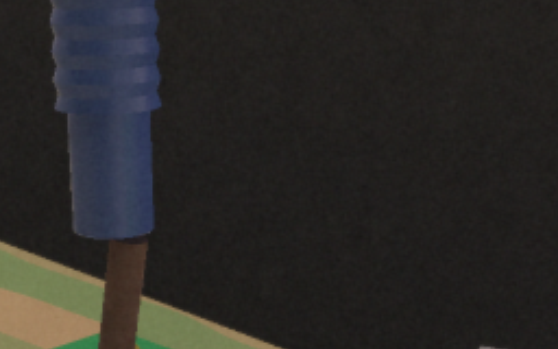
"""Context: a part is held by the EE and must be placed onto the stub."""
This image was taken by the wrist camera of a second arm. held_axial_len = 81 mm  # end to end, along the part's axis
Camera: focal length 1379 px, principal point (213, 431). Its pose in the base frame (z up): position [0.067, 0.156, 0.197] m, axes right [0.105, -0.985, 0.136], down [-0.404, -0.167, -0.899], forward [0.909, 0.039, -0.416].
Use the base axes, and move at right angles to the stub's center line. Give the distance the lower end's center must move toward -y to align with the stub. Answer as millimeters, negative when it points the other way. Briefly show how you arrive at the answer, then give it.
Move to the right ≈ 2.8 mm, along [0.13, -0.99, 0.00]
Move further from the camera ≈ 1.0 mm, along [0.99, 0.13, 0.00]
y: 2.8 × -0.99 + 1.0 × 0.13 = -2.6 mm
Final answer: +2.6
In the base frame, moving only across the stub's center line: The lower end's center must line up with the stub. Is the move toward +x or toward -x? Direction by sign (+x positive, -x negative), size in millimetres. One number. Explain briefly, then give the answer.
Move to the right ≈ 2.8 mm, along [0.13, -0.99, 0.00]
Move further from the camera ≈ 1.0 mm, along [0.99, 0.13, 0.00]
x: 2.8 × 0.13 + 1.0 × 0.99 = 1.4 mm
Final answer: +1.4
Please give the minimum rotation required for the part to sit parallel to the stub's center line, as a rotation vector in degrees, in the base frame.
[9, -2, 0]
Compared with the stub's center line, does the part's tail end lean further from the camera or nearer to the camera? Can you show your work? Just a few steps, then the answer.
If it were straight, the part would be seen about 73° from end-on
It's seen about 77° from end-on
Its tail end leans 77 - 73 = 4° further from the camera, so its lower end points nearer to the camera
Final answer: Further
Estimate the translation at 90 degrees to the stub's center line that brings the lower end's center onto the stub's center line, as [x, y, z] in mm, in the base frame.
[1.3, -2.7, 0.0]
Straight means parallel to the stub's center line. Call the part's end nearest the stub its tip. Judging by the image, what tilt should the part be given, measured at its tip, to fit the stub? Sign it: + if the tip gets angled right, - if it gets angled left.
-9°
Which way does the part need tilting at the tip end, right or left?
Left
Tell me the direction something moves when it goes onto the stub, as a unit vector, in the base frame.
[0.00, 0.00, -1.00]
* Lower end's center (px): (113, 229)
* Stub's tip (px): (129, 238)
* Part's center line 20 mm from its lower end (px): (108, 115)
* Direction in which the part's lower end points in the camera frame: [0.02, 0.93, 0.37]
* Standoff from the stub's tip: 1.5 mm
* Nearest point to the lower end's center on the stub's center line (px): (129, 230)
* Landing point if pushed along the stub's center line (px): (113, 237)
